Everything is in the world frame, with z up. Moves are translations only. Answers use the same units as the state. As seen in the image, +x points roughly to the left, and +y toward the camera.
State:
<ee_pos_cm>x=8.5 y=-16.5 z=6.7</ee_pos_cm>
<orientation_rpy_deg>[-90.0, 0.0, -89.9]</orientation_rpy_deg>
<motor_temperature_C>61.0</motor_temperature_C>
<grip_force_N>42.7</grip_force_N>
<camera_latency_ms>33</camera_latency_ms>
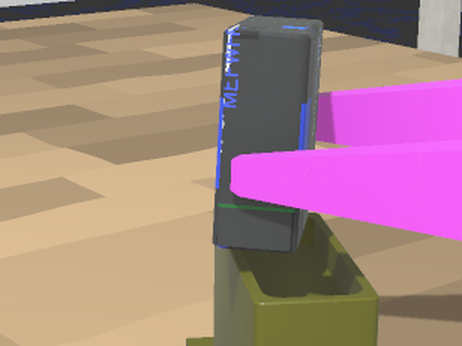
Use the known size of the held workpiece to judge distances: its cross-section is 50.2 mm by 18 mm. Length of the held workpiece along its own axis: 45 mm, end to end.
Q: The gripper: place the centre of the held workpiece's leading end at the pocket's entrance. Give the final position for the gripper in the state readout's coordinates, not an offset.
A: x=7.9 y=-15.8 z=6.3

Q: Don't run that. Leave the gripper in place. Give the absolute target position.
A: x=8.5 y=-16.5 z=6.7
